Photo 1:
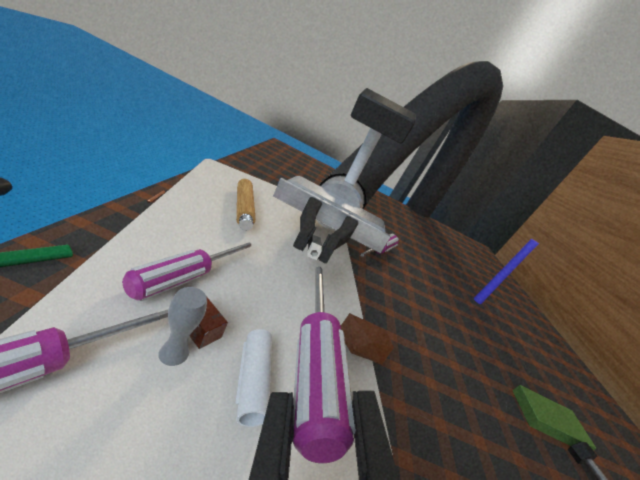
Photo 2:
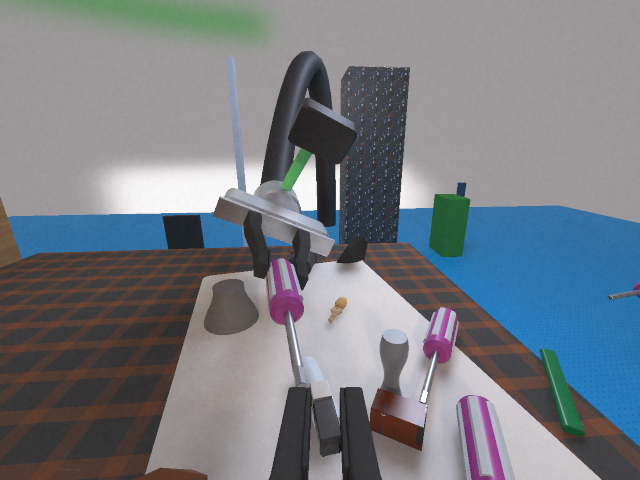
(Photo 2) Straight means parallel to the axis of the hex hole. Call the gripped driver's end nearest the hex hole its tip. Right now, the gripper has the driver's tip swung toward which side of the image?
Right

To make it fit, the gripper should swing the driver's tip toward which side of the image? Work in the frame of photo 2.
Left

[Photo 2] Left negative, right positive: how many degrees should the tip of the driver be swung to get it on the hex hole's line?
-2°

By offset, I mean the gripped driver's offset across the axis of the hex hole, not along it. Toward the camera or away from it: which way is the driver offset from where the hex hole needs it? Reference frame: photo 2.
Away

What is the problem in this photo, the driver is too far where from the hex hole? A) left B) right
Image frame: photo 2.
A

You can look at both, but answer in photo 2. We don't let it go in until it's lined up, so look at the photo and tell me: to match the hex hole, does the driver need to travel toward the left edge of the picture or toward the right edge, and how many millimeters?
Toward the right edge, 7.3 mm

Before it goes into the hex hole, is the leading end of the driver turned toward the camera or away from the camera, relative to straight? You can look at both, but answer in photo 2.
toward

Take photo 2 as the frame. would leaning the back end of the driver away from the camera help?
no
